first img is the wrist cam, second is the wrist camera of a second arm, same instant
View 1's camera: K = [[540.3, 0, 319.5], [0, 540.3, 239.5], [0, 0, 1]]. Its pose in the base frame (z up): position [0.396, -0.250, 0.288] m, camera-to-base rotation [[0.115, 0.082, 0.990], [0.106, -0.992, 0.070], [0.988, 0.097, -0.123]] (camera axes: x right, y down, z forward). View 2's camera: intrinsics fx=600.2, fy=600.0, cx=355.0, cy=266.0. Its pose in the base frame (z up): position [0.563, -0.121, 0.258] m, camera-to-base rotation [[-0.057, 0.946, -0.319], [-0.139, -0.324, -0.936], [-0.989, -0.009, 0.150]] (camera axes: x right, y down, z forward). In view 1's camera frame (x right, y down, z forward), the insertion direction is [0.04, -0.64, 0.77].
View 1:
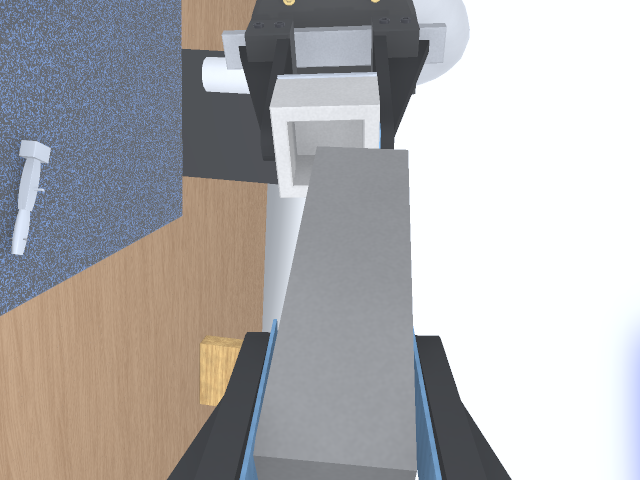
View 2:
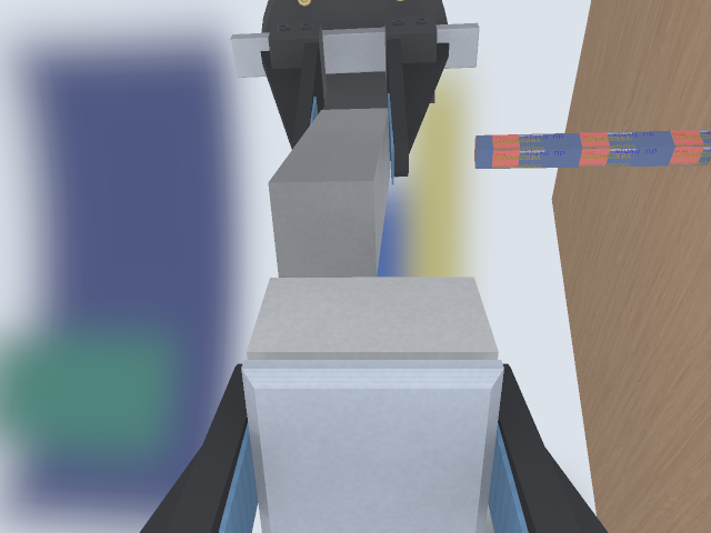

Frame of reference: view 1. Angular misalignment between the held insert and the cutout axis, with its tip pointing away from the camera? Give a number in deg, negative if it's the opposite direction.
-2
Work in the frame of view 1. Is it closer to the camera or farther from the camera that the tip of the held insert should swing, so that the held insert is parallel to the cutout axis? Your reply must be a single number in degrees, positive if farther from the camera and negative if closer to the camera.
+2
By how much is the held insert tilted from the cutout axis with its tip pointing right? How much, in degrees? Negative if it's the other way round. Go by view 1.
+4
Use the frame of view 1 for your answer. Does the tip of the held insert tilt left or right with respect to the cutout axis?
right
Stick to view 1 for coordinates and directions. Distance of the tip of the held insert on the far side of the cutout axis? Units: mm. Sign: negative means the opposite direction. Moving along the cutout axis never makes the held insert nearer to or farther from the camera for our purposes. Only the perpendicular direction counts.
-10
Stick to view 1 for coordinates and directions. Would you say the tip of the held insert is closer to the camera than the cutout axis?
yes
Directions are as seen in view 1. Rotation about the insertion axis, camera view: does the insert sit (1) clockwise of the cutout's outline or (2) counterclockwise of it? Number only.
1
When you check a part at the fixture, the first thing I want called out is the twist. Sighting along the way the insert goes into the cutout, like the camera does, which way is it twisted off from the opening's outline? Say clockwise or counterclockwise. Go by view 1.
clockwise
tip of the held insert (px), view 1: (360, 185)
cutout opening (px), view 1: (326, 155)
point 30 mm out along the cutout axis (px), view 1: (322, 218)
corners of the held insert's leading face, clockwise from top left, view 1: (316, 146), (408, 149), (401, 221), (318, 216)
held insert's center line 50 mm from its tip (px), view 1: (345, 364)
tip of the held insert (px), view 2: (323, 231)
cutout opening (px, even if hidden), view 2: (371, 359)
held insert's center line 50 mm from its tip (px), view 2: (349, 161)
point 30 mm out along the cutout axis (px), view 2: (371, 271)
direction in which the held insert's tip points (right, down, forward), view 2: [-0.09, 0.43, -0.90]
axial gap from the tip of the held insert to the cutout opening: 29 mm
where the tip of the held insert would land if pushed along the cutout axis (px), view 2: (310, 309)
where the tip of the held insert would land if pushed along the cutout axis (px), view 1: (359, 125)
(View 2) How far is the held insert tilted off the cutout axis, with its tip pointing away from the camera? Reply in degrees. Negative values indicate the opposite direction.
-1
